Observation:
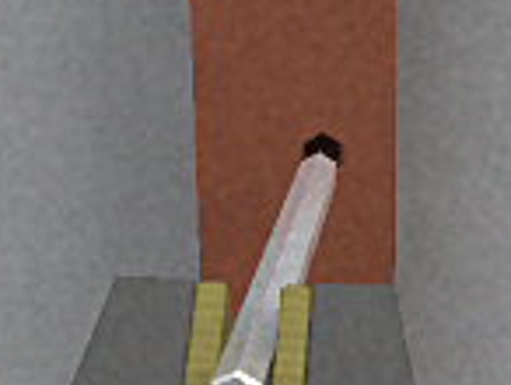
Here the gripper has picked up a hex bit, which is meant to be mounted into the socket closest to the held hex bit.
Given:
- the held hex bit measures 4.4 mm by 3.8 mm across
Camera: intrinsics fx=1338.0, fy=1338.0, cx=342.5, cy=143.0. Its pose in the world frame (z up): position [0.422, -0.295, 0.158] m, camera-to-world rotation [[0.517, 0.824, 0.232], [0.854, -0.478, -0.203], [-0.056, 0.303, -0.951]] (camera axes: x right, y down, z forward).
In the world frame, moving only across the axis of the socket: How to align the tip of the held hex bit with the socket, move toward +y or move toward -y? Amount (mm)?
0.4 mm -y
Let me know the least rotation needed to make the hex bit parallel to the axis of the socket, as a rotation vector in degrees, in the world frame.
[-2, 1, 0]
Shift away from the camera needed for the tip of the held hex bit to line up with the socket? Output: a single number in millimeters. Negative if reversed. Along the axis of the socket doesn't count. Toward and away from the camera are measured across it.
0.6
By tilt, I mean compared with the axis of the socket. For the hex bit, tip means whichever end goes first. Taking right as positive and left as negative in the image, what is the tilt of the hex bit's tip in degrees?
2°
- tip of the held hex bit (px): (319, 171)
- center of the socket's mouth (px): (322, 155)
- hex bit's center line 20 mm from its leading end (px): (294, 240)
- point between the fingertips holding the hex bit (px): (258, 309)
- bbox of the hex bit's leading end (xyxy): [301, 153, 336, 189]
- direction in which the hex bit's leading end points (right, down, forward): [0.10, -0.31, 0.95]
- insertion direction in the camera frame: [0.06, -0.30, 0.95]
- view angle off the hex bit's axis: 20°
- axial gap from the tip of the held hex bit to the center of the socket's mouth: 7.0 mm
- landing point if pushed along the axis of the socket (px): (323, 151)
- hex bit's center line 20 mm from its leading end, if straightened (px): (303, 239)
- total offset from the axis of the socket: 0.6 mm
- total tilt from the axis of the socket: 3°
